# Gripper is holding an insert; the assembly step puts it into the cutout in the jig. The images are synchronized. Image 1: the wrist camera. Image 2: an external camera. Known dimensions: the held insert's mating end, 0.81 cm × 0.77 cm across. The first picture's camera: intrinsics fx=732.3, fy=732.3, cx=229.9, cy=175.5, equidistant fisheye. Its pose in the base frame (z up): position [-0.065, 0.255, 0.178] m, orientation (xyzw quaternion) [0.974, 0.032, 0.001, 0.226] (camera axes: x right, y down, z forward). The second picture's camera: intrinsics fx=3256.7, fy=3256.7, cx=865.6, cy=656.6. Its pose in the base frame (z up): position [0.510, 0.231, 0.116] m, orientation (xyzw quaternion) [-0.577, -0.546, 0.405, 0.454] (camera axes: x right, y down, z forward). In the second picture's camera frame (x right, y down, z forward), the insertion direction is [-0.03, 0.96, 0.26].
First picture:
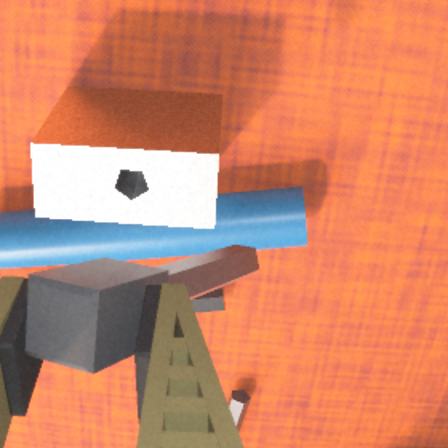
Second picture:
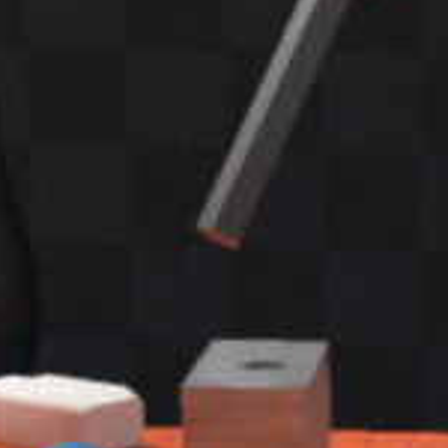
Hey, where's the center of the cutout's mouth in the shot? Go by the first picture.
[131, 183]
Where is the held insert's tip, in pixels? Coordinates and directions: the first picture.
[243, 260]
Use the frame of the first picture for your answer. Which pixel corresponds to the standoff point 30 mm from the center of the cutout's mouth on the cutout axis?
[114, 244]
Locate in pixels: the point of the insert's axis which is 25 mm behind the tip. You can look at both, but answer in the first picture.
[200, 275]
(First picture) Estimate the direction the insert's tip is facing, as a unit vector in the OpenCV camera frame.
[0.36, -0.01, 0.93]
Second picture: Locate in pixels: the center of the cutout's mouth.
[262, 365]
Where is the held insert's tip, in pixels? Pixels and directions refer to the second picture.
[219, 237]
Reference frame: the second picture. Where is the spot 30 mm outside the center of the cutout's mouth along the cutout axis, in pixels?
[258, 201]
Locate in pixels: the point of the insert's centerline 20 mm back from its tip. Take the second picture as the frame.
[265, 135]
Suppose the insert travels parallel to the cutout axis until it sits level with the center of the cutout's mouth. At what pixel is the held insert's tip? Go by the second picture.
[222, 394]
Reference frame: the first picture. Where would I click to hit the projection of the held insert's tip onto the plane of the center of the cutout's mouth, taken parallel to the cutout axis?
[243, 203]
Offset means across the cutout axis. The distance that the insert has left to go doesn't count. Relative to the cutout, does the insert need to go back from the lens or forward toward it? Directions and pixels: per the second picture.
Back from the lens, 29 mm.
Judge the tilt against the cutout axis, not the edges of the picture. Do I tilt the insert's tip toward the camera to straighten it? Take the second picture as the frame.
No.
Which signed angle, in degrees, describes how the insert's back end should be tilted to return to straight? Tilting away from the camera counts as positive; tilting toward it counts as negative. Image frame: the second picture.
-21°
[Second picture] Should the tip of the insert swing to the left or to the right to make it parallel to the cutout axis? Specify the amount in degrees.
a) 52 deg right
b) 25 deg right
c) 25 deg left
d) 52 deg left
b
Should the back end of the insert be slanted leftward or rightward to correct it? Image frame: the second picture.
It should be slanted leftward.
